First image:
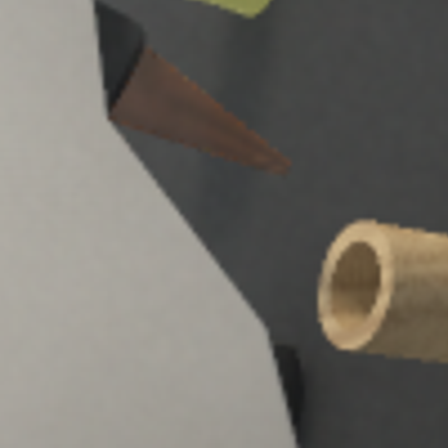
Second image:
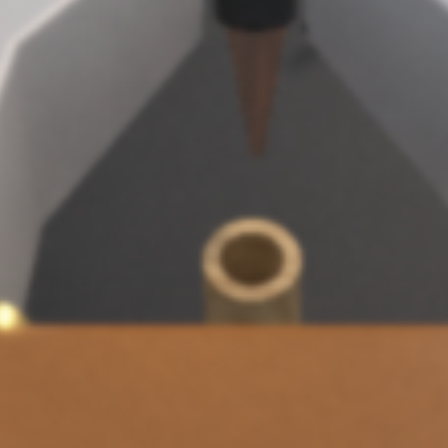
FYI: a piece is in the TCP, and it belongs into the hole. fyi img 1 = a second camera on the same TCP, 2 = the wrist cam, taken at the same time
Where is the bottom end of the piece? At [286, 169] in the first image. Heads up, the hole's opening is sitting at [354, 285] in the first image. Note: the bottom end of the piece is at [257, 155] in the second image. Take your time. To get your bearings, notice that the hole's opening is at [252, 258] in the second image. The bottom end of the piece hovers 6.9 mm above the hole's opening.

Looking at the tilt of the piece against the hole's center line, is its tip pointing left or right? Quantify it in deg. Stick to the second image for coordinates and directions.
right, 0.7°
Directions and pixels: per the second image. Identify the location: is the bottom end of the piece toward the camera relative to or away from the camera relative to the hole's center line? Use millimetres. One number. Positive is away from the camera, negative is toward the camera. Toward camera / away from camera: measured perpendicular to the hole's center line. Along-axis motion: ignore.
12.5
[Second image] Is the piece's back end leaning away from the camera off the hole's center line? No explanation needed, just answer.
yes
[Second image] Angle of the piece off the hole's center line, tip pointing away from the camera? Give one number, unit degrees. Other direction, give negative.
-21.3
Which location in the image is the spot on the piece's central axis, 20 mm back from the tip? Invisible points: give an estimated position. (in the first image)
[122, 80]
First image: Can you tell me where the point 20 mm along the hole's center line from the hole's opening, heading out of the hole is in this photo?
[185, 257]
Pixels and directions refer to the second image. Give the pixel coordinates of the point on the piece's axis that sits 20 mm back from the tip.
[255, 22]
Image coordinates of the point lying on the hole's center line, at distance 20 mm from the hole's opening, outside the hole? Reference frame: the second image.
[251, 149]
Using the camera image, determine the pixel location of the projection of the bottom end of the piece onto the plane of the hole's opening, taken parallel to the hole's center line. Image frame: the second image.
[257, 190]
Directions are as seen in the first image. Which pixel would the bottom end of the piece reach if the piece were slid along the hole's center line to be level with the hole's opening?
[340, 180]
